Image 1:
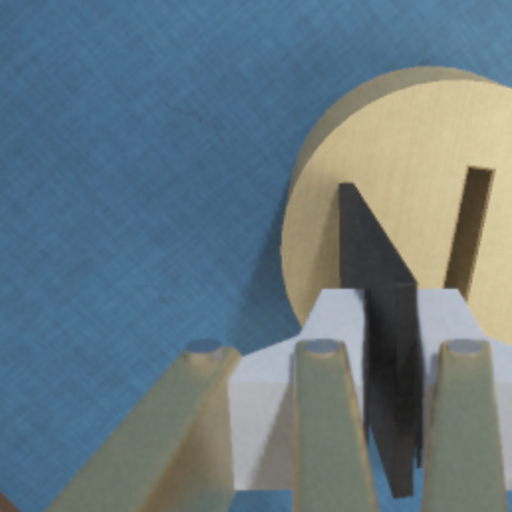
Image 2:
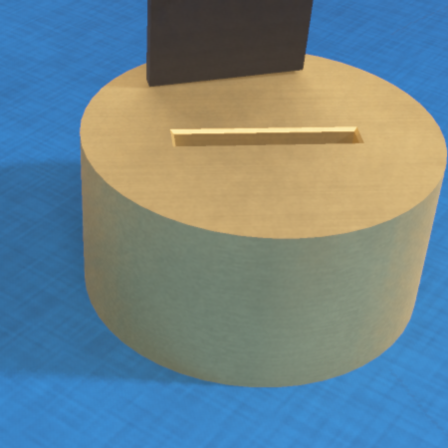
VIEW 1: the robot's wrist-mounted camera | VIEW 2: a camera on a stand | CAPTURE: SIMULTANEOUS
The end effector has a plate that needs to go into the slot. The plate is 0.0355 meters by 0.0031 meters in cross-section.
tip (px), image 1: (346, 261)
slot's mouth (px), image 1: (463, 252)
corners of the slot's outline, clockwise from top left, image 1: (469, 167), (492, 171), (458, 330), (436, 328)
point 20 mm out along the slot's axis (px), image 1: (483, 285)
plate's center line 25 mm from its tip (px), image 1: (367, 309)
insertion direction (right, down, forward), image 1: [-0.08, -0.29, 0.95]
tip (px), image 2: (225, 74)
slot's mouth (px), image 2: (267, 136)
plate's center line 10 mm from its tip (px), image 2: (228, 36)
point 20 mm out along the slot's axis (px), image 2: (275, 46)
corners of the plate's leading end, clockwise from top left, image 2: (146, 79), (298, 62), (303, 70), (149, 87)
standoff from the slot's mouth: 0.7 mm
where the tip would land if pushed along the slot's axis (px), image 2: (225, 77)
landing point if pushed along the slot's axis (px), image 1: (346, 260)
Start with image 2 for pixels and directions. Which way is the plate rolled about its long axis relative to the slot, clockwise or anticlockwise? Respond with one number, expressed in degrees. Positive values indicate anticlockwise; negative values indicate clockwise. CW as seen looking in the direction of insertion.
+9.5
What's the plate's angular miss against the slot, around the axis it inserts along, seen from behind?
9.5 degrees counterclockwise
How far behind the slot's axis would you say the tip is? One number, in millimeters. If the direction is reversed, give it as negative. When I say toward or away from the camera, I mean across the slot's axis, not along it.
+24.0
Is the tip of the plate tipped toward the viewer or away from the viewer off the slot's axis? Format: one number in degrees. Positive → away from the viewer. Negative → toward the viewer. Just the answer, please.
+6.6
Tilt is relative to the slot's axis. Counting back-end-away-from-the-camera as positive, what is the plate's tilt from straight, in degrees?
-6.6 degrees
